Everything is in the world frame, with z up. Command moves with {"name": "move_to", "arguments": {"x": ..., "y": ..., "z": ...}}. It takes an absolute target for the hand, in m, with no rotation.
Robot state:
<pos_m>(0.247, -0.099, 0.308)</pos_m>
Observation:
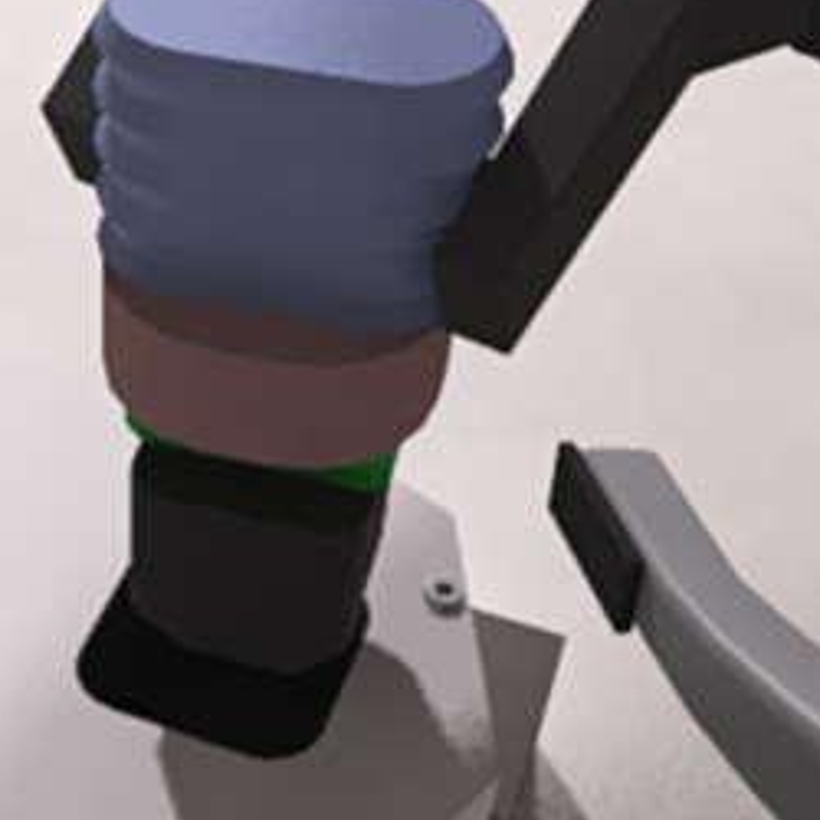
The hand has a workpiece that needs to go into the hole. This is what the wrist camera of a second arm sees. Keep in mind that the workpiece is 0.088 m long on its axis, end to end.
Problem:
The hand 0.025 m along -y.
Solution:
{"name": "move_to", "arguments": {"x": 0.247, "y": -0.124, "z": 0.308}}

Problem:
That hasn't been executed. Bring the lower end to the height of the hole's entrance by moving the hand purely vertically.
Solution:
{"name": "move_to", "arguments": {"x": 0.247, "y": -0.099, "z": 0.304}}
